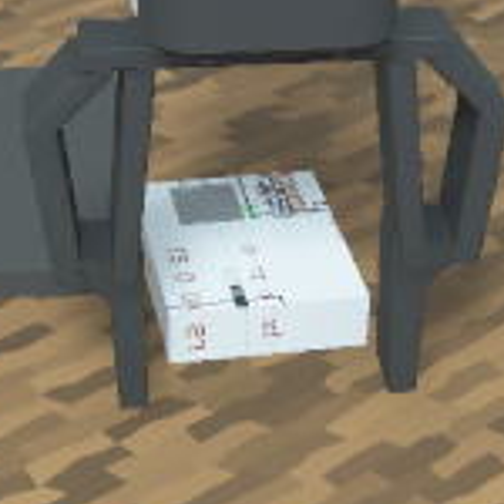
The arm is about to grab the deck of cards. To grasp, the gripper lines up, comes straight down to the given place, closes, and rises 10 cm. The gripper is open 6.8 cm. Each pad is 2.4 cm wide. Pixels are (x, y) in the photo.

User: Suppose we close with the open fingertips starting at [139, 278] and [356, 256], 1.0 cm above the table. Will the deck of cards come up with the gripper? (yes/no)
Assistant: yes
